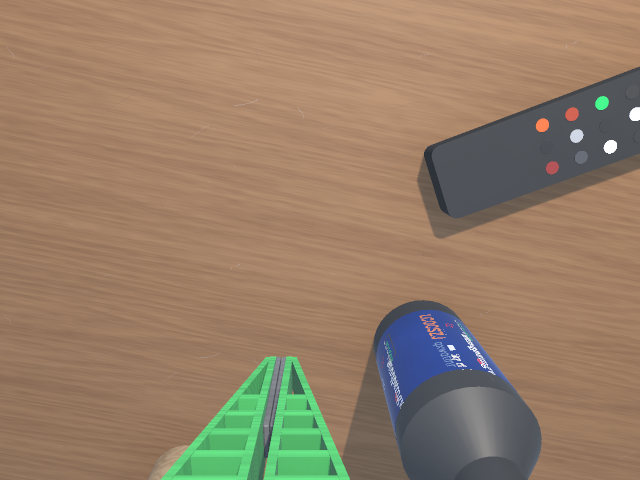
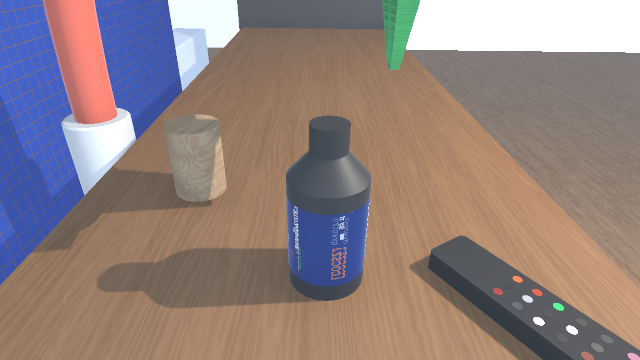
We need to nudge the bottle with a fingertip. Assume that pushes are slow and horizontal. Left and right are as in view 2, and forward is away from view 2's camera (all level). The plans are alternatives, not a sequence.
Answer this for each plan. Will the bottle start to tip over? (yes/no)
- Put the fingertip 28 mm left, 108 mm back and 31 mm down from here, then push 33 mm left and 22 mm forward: yes
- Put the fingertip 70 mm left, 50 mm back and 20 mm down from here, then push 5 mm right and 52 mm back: yes
